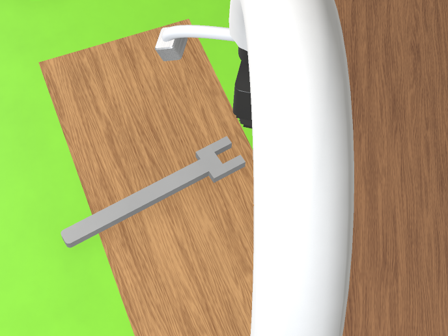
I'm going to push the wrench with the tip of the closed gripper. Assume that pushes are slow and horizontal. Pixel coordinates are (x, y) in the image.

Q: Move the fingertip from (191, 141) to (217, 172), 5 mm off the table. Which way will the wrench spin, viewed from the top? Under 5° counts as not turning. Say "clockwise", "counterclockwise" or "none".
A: clockwise
